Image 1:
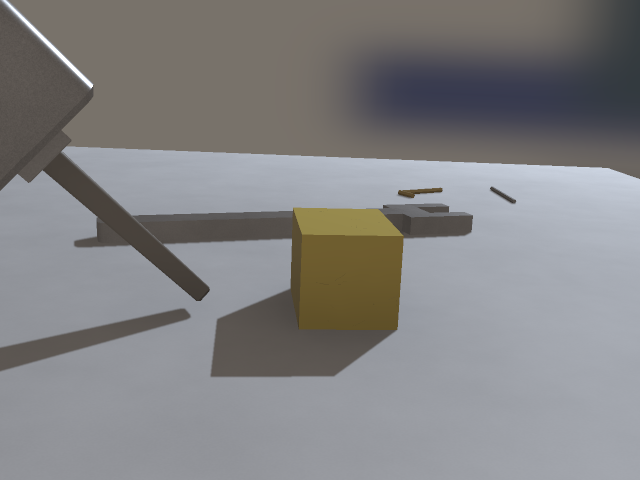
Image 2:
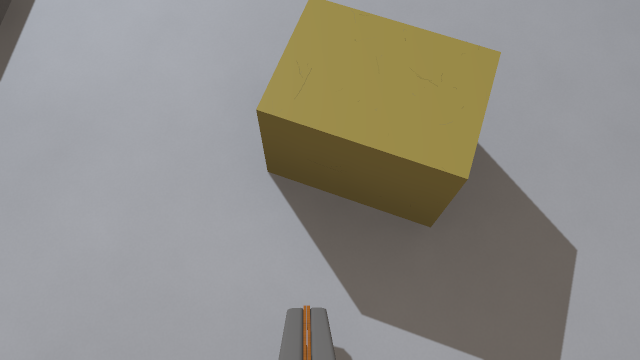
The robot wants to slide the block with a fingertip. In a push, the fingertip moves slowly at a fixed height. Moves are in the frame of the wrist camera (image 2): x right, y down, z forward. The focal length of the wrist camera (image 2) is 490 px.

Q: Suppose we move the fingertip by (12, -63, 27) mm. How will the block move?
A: It slides, and turns clockwise by about 20° (seen from above).

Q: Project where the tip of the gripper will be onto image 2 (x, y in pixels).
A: (339, 133)

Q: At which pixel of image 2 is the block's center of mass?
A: (373, 117)

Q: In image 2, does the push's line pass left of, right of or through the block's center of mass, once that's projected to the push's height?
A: Left of it

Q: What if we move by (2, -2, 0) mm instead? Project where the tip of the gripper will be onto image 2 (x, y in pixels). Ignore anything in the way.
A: (313, 311)
